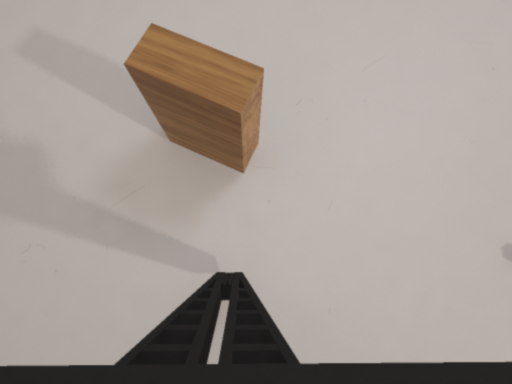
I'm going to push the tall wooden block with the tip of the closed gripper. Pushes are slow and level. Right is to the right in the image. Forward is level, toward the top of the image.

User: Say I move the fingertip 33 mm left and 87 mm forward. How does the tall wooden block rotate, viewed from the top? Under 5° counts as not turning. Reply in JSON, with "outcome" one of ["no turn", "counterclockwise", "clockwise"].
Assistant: {"outcome": "clockwise"}

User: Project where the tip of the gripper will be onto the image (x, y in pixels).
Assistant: (178, 128)

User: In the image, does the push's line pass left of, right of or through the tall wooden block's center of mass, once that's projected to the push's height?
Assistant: Left of it
